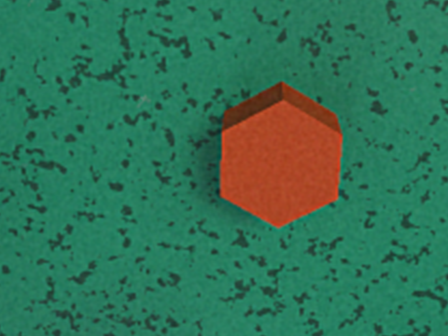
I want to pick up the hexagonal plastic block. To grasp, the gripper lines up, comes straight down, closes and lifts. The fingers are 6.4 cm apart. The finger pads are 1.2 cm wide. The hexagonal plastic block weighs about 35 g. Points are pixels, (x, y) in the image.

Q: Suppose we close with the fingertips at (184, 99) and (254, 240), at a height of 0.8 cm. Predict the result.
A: It slips out as the fingers close.
